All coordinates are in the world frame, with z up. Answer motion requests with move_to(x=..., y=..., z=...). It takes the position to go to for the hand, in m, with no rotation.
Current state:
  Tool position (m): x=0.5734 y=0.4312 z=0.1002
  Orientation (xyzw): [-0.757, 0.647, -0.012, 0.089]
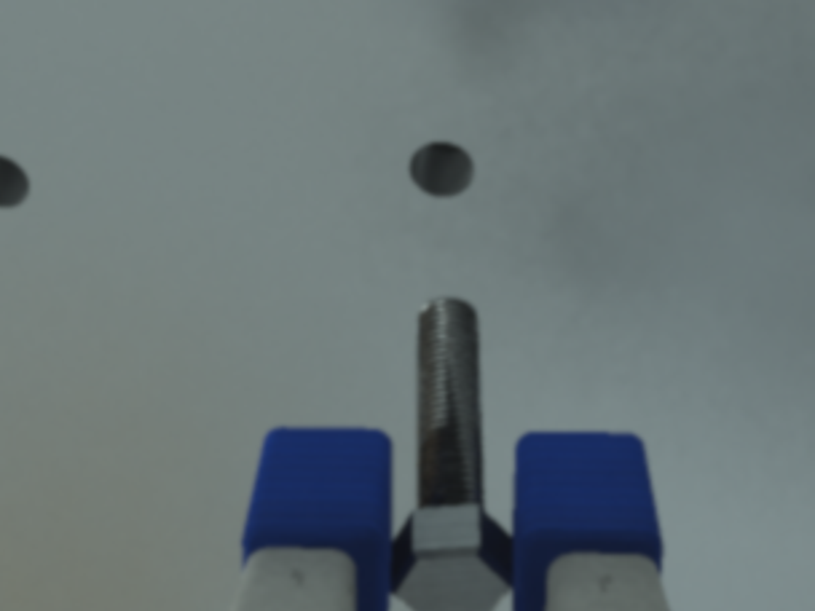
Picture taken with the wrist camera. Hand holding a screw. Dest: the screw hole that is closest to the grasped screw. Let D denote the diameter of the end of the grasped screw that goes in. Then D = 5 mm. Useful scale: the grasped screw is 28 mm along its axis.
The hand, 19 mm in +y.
move_to(x=0.5734, y=0.4502, z=0.1002)
